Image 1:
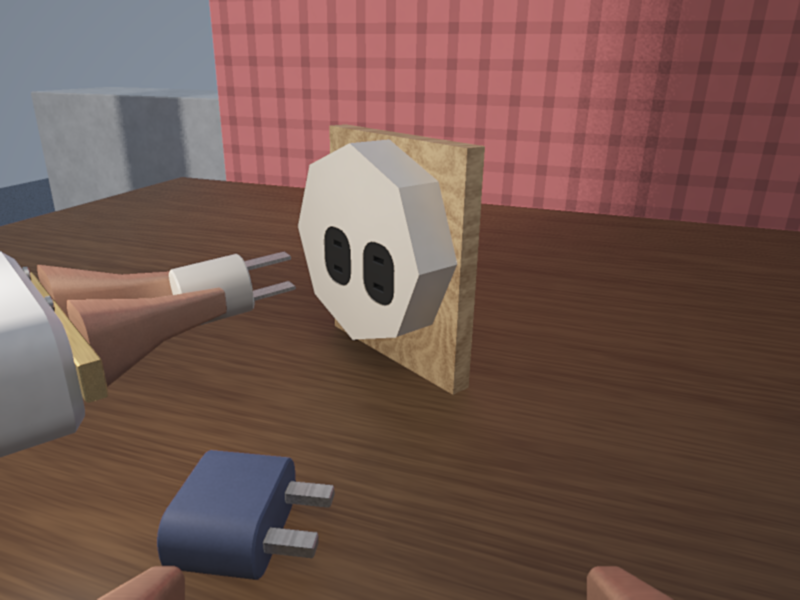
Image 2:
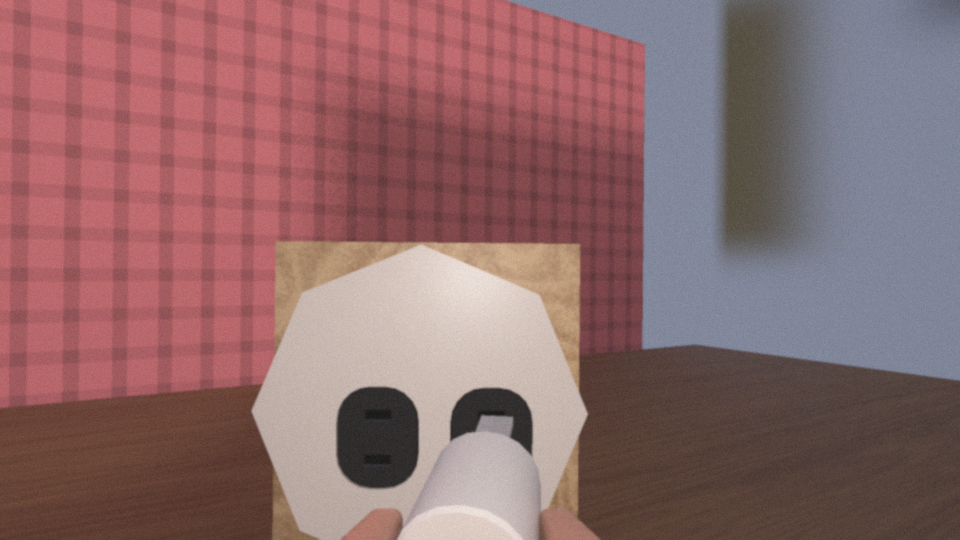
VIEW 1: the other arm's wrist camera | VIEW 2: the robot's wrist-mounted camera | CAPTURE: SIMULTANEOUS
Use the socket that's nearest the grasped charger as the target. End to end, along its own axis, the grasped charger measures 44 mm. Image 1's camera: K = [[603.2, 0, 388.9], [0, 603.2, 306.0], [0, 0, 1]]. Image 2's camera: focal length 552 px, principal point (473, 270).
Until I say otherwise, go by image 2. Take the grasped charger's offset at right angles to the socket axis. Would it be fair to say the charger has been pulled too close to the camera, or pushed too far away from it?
pulled
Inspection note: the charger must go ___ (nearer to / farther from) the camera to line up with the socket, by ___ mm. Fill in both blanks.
Farther from, 11 mm
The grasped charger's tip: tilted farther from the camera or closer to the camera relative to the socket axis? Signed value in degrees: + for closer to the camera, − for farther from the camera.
4
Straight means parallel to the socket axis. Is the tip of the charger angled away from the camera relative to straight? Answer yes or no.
no
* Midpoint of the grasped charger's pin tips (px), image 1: (290, 270)
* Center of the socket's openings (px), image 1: (378, 274)
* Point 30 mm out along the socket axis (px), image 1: (321, 288)
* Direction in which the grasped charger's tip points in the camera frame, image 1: [0.86, -0.27, 0.44]
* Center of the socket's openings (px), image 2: (491, 438)
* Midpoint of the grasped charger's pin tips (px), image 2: (497, 449)
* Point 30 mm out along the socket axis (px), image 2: (495, 478)
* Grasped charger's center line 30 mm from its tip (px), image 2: (477, 531)
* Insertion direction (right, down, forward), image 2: [0.00, 0.00, 1.00]
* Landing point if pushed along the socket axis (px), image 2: (490, 399)
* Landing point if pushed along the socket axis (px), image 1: (377, 250)
